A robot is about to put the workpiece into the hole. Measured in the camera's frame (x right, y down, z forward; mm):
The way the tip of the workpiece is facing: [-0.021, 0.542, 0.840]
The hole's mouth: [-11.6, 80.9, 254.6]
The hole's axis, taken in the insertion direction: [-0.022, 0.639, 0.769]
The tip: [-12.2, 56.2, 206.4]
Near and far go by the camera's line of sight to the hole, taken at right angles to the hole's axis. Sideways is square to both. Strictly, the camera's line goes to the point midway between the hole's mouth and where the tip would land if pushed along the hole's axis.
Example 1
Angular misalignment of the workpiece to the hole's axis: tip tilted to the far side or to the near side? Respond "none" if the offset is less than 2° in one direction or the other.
far side
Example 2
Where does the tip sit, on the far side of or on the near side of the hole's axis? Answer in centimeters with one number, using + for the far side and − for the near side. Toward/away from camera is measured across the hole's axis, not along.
-1.17
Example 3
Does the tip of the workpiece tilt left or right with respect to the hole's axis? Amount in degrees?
right, 1°
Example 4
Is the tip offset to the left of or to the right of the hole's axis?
left
